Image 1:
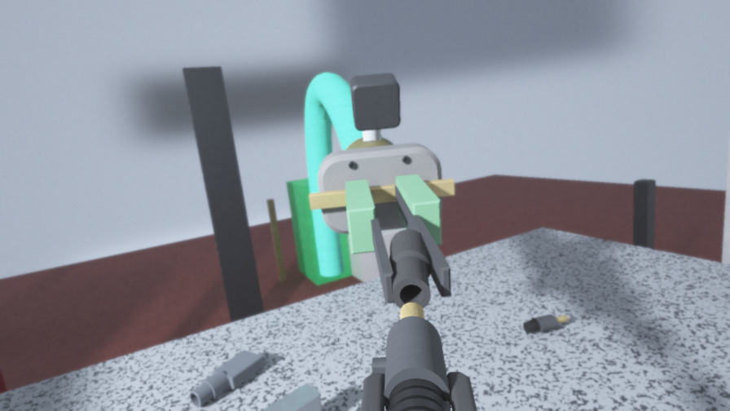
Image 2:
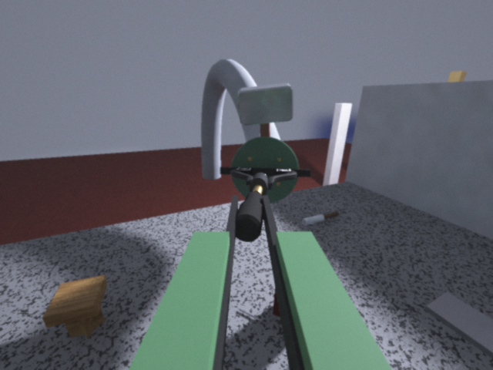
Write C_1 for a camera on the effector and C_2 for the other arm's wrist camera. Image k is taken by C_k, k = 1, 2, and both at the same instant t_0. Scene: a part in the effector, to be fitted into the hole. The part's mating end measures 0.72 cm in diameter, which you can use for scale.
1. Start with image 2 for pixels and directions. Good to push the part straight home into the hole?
Yes. It's lined up and straight, so guide it straight in.
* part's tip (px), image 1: [412, 312]
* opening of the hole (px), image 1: [411, 295]
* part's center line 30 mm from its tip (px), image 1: [416, 382]
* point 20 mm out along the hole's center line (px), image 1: [413, 330]
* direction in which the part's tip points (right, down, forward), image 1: [0.09, -0.29, 0.95]
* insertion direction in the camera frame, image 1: [0.09, -0.29, 0.95]
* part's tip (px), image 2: [256, 195]
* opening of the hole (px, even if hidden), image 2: [254, 200]
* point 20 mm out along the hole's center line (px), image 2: [257, 191]
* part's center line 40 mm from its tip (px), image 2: [260, 181]
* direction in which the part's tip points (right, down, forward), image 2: [-0.14, 0.27, -0.95]
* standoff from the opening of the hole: 10.5 mm
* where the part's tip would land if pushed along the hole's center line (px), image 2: [254, 200]
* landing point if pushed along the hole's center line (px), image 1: [410, 294]
